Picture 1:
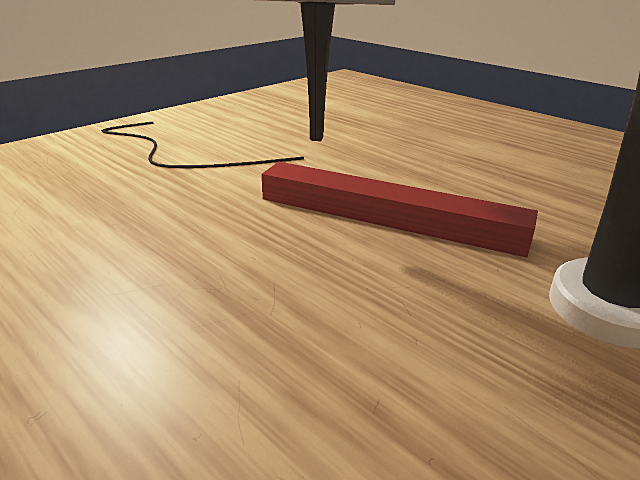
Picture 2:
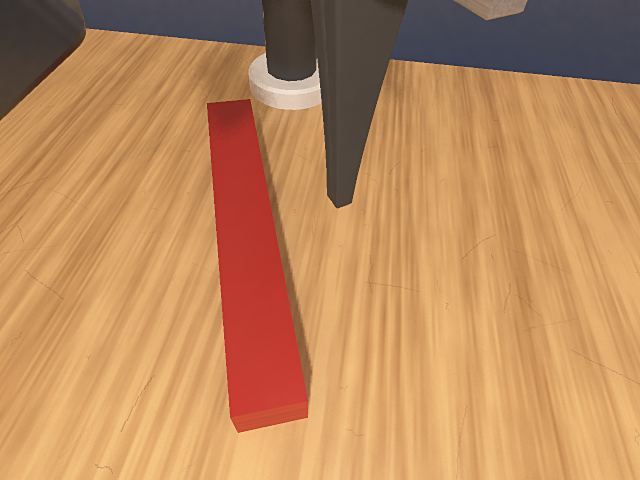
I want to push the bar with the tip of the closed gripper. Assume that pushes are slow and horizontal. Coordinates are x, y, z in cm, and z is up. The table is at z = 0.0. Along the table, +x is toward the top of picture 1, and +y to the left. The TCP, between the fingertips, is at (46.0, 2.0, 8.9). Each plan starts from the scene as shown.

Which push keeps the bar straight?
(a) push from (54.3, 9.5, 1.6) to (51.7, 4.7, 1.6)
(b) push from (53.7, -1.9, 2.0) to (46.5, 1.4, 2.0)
(a)

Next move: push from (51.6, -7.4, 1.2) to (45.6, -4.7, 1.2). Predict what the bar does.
It slides, and turns clockwise by about 15° (seen from above).

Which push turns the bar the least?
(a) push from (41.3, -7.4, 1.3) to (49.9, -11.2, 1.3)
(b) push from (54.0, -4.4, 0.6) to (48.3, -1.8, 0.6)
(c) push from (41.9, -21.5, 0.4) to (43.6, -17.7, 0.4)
(c)

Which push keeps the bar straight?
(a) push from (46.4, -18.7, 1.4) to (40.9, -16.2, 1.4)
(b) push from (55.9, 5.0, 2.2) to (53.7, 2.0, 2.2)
(b)

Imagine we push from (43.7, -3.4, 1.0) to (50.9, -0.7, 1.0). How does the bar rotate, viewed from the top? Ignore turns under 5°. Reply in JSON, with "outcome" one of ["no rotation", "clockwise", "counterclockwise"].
{"outcome": "clockwise"}

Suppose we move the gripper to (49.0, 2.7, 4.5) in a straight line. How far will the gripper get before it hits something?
All the way

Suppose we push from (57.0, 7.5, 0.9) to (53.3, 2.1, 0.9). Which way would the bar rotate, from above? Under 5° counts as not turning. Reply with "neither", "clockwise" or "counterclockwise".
neither

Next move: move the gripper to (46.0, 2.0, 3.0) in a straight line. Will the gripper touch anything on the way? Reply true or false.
false

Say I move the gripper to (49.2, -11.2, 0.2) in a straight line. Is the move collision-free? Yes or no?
No
